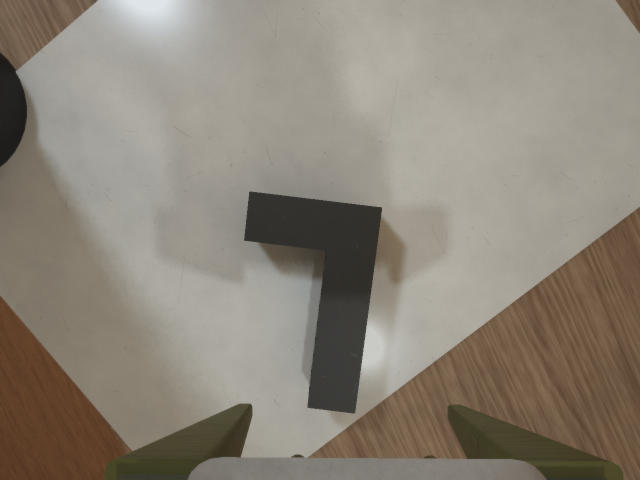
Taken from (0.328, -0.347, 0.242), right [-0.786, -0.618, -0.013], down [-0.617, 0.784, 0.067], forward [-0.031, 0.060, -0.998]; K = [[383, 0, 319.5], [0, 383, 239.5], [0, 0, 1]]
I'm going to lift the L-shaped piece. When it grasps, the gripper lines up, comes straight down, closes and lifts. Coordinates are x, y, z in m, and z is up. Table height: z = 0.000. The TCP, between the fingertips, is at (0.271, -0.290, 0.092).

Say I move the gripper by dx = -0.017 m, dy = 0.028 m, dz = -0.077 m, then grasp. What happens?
It's held firmly, and lifts cleanly.

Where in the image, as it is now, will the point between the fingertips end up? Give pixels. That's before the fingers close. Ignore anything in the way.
(333, 398)

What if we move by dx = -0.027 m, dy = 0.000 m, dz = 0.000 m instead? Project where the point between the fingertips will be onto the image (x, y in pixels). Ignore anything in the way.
(401, 451)

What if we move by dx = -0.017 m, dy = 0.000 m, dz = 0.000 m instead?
(381, 435)
